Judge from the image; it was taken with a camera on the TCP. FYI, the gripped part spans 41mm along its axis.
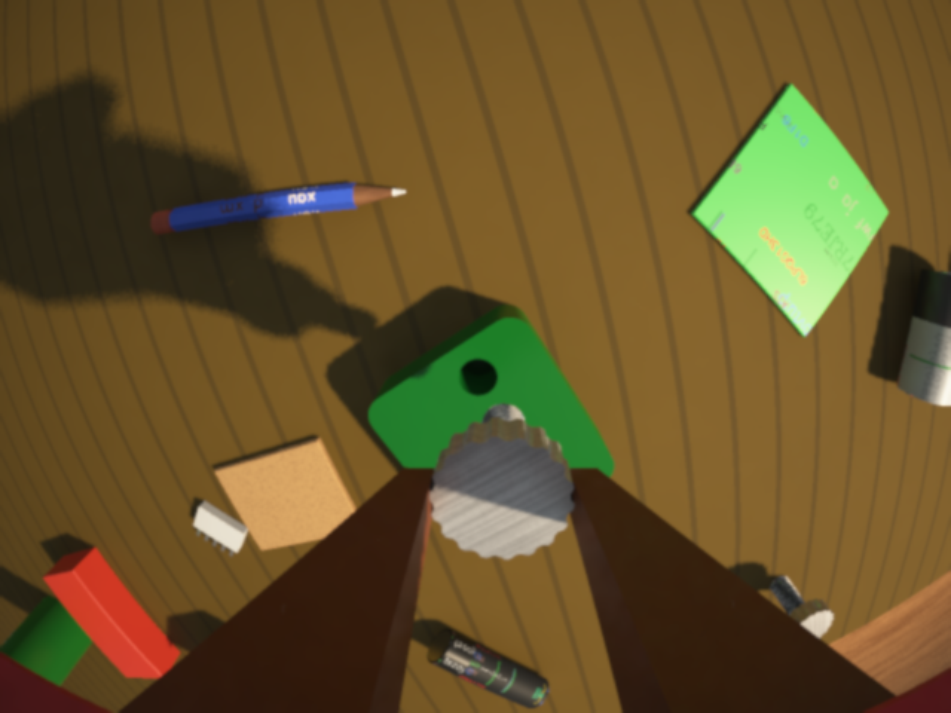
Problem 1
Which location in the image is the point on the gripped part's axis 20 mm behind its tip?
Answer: (502, 455)

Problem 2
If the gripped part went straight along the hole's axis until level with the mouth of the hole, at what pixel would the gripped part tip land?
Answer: (500, 385)

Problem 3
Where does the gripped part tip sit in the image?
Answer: (503, 422)

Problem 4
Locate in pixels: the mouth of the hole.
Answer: (478, 377)

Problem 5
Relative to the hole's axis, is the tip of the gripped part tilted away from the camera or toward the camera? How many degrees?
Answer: 1 deg away

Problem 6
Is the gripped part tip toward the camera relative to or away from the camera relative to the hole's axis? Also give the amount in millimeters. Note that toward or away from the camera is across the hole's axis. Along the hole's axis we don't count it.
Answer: 3.0 mm away

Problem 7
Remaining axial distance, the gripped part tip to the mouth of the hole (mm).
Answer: 30.2 mm

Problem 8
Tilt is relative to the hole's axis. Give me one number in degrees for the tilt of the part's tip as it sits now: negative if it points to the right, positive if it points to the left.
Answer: -2°

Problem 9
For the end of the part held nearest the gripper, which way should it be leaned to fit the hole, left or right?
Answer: right

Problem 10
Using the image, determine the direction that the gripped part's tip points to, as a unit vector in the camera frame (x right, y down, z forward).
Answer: [0.04, -0.25, 0.97]

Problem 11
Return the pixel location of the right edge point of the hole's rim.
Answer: (497, 377)
